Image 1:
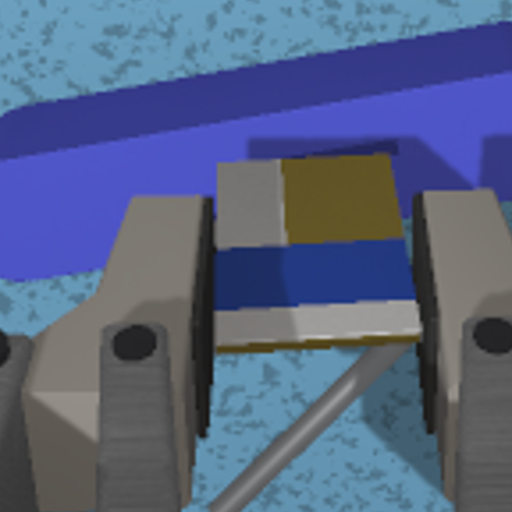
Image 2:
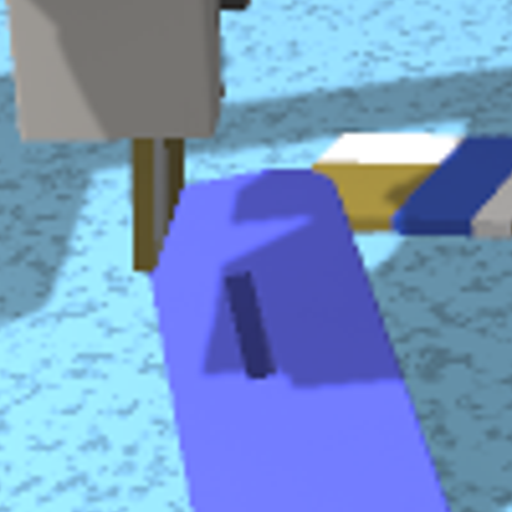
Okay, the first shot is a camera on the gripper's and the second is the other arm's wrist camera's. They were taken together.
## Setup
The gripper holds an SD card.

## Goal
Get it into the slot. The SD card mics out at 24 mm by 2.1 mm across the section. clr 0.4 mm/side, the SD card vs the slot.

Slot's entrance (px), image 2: [249, 324]
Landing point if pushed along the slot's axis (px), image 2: [181, 339]
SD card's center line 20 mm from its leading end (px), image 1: [312, 268]
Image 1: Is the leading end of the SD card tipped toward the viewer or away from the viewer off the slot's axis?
Toward
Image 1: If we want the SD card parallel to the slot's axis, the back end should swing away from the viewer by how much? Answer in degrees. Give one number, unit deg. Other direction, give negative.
-9
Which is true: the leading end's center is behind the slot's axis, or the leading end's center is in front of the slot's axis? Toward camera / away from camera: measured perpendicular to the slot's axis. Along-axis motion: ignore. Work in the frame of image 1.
In front
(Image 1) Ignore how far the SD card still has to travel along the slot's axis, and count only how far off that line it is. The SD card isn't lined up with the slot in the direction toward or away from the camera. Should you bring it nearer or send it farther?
Farther
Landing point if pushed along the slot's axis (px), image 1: [305, 121]
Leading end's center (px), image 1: [303, 163]
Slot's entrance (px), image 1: [316, 160]
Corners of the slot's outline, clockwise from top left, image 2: [223, 276], [250, 271], [277, 375], [248, 381]
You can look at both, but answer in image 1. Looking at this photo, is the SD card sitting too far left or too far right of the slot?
It's sitting too far left.
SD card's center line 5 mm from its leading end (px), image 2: [158, 180]
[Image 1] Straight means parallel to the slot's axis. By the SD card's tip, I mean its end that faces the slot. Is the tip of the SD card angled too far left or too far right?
Too far left
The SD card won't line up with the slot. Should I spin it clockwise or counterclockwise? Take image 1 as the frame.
Spin it 11° counterclockwise.
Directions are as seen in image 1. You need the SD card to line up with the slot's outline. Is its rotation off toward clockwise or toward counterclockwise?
It's off toward clockwise.
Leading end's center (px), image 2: [159, 229]
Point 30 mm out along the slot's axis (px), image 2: [194, 41]
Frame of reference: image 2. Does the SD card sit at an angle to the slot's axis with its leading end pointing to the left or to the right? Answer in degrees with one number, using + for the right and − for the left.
-10
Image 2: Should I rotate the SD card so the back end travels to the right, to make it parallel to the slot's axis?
No
